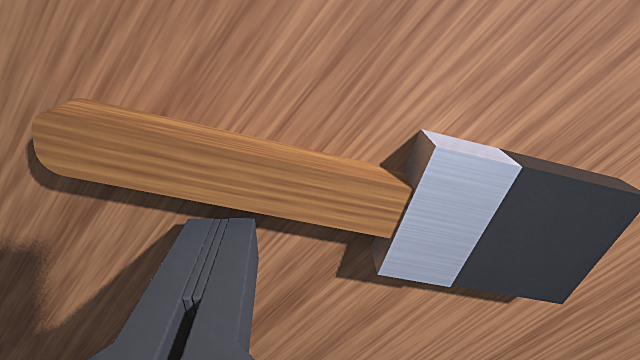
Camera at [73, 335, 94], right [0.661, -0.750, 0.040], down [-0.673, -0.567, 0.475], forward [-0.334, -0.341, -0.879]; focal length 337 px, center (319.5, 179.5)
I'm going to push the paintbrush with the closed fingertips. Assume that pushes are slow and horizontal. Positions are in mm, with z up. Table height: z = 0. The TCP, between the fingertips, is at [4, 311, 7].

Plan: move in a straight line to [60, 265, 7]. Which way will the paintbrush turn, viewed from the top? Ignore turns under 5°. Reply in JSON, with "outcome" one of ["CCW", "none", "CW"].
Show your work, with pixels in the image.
The push goes from [224, 239] to [451, 202].
In the image, it goes mostly right.
The center of mass is at [405, 206].
The push's line passes through the center of mass.
Pushing right, through the center of mass, slides it with almost no turn.
Answer: {"outcome": "none"}
